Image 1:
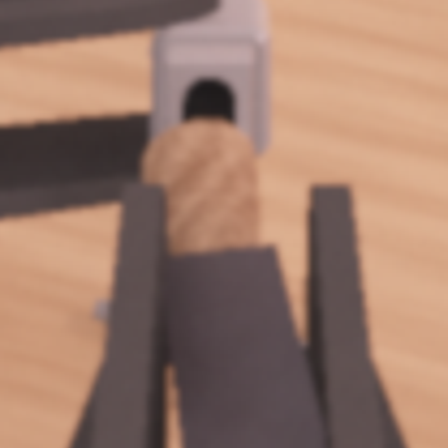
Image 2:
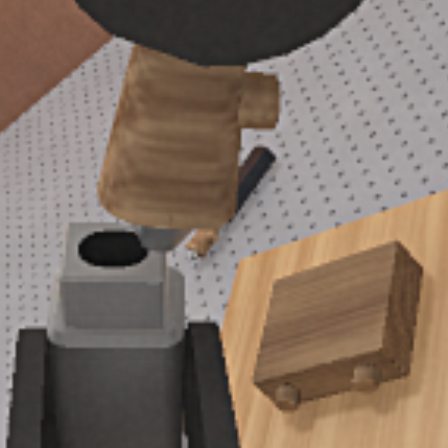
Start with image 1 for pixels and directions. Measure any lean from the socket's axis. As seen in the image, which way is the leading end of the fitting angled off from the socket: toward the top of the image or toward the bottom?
top
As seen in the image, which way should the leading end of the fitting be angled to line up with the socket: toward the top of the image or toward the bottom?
bottom
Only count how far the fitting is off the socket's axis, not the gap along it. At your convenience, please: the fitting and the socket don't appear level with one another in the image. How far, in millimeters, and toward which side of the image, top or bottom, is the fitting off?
Toward the bottom, 3.8 mm
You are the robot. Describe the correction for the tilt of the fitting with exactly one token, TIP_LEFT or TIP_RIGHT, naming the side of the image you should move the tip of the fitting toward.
TIP_RIGHT
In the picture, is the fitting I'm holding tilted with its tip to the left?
Yes
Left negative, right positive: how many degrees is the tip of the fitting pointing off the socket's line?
-5°
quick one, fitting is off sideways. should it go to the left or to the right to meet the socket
to the right
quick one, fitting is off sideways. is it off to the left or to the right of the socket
to the left
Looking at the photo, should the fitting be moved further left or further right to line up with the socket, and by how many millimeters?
Further right, 0.9 mm
